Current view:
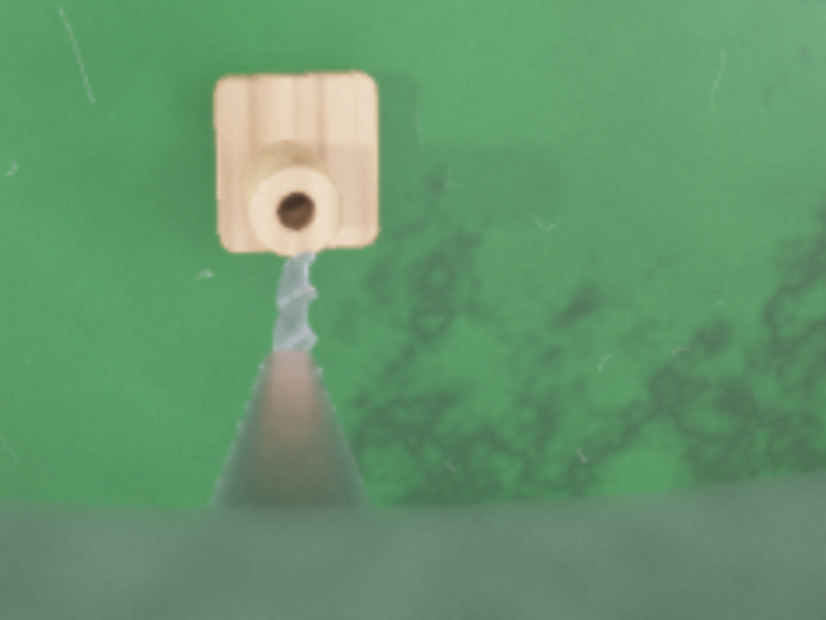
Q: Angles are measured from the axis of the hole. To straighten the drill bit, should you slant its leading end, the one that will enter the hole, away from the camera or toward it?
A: away

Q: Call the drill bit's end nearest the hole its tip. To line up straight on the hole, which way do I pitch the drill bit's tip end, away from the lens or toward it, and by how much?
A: Away from the lens, 4°

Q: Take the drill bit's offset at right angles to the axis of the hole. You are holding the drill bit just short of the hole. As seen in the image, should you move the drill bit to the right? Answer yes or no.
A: Yes

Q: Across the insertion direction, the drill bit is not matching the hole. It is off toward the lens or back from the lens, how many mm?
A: Toward the lens, 1.2 mm.

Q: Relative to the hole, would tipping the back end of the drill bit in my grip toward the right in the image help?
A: Yes

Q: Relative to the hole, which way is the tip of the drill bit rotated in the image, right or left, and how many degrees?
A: Right, 8 degrees

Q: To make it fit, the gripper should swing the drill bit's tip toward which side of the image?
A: Left
